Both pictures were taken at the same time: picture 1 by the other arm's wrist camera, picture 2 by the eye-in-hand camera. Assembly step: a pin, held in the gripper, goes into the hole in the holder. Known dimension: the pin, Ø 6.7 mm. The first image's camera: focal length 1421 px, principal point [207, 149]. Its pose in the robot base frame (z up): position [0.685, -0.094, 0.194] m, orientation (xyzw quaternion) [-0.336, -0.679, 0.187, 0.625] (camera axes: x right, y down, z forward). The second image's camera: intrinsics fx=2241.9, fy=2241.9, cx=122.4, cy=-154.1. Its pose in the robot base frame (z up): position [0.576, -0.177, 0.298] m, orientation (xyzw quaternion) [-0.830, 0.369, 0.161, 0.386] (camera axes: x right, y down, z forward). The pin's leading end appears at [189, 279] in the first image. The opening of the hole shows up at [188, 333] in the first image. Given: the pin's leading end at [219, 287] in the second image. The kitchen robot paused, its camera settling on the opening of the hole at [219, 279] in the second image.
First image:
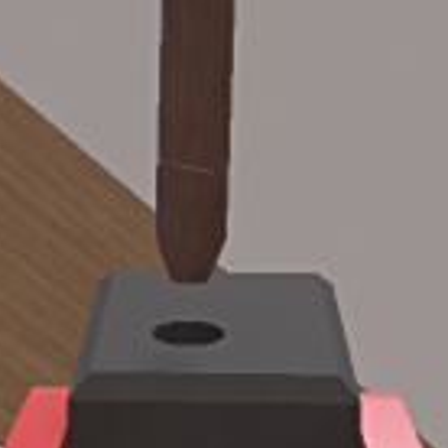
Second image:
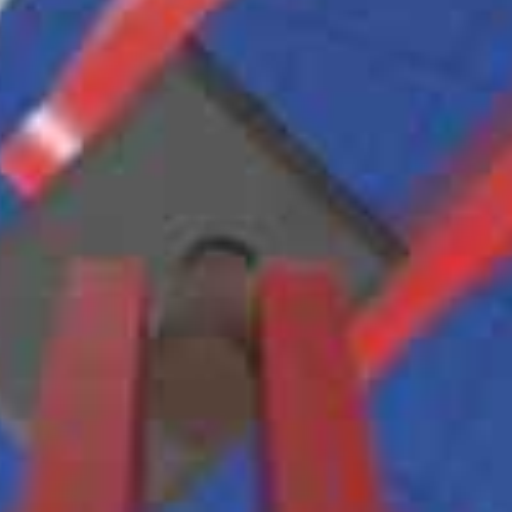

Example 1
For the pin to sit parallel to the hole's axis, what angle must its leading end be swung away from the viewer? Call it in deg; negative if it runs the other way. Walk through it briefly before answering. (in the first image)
Leading end at [189, 279]
20 mm back along its center line: [196, 64]
If it were straight, that would be at [191, 65]
The difference has a component of 1.4 px away from the viewer
At about 1.84 px/mm, that's 1.4 / 1.84 = 0.8 mm
Its rear end leans asin(0.8 / 20) = 2° that way, so its leading end points toward the viewer
Answer: 2
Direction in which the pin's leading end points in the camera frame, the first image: [-0.03, 0.98, 0.19]
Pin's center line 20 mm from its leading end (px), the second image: [209, 332]
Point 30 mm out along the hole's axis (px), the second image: [223, 342]
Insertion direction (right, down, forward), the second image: [0.03, 0.06, 1.00]
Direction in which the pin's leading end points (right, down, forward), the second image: [0.08, 0.04, 1.00]
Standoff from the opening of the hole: 5.3 mm
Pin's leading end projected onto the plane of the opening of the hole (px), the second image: [219, 278]
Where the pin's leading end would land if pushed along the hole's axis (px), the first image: [189, 333]
